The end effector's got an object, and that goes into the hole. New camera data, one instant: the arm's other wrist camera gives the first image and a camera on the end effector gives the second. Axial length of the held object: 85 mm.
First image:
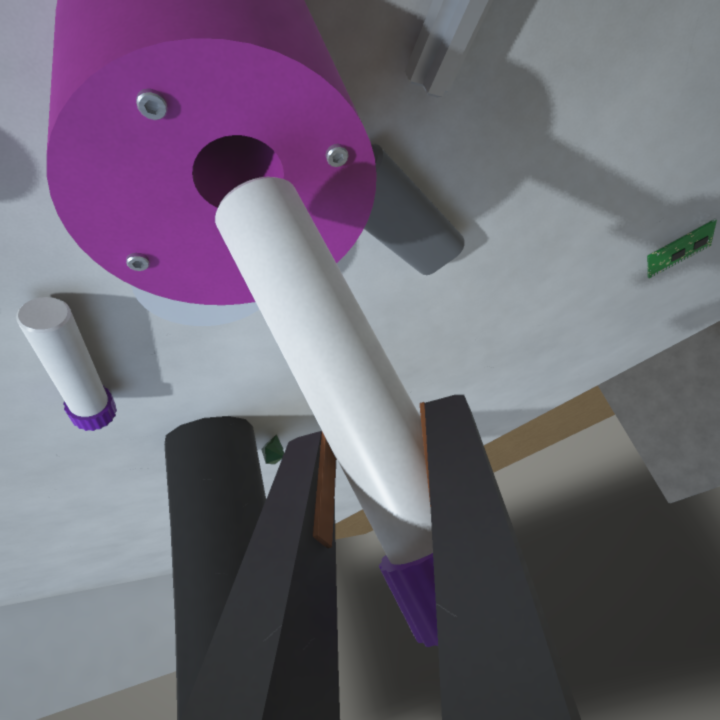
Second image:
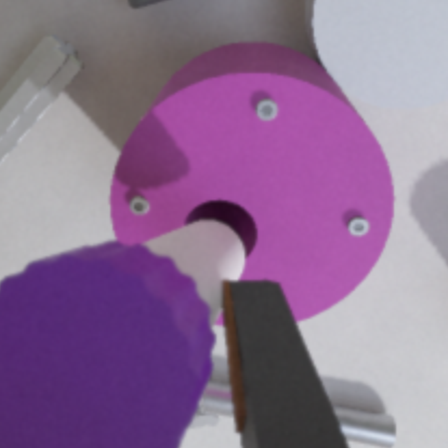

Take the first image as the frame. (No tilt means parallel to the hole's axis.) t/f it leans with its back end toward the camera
false
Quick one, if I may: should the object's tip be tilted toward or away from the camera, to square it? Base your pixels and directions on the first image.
Away
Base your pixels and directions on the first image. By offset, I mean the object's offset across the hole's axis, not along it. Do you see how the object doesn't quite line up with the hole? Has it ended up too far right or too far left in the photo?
It's ended up too far right.
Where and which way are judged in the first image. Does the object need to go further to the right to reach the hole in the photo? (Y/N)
N
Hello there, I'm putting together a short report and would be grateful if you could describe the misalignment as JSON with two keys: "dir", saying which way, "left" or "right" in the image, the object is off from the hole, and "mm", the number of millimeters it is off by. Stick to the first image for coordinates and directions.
{"dir": "right", "mm": 1.7}
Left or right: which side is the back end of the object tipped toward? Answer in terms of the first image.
Right
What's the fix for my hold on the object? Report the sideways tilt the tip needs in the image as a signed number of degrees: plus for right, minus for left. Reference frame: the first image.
13°
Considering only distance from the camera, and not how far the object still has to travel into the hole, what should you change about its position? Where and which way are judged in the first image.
Move it farther from the camera
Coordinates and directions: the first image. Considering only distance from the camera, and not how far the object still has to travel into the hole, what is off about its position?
It is too close to the camera
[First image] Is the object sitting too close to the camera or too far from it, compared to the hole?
Too close
